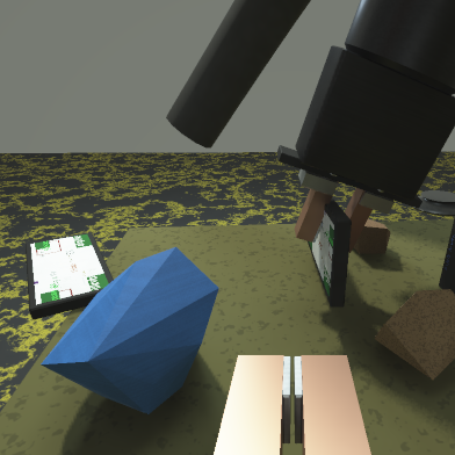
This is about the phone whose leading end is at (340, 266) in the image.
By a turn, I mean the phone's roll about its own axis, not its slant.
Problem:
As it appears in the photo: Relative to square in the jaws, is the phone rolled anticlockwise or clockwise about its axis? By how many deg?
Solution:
18° anticlockwise
